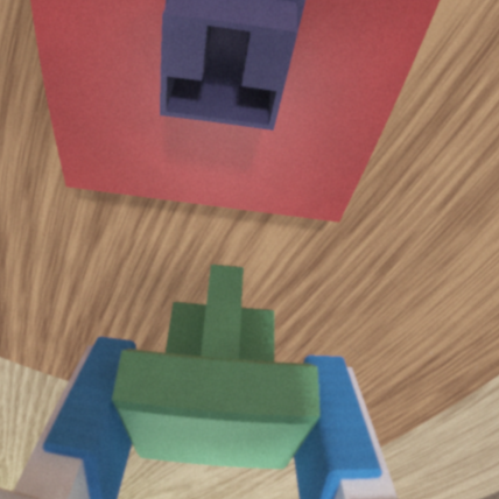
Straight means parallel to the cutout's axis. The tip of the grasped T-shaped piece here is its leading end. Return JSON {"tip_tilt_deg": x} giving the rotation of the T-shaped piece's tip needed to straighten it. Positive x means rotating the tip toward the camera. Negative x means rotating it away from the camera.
{"tip_tilt_deg": 7}

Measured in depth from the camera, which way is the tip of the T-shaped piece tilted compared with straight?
Away from the camera

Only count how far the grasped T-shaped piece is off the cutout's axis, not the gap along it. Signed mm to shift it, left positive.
6.0 mm

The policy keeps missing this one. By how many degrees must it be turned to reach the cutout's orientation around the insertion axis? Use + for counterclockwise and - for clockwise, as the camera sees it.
-3°

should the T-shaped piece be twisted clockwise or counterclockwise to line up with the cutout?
clockwise

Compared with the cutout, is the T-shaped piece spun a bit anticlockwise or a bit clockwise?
anticlockwise

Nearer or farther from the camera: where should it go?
nearer

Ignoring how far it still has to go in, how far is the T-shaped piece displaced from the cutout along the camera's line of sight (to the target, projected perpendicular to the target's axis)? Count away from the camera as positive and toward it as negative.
+26.9 mm

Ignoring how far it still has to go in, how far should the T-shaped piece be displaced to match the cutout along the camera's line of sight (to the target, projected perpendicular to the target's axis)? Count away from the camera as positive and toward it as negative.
-26.9 mm
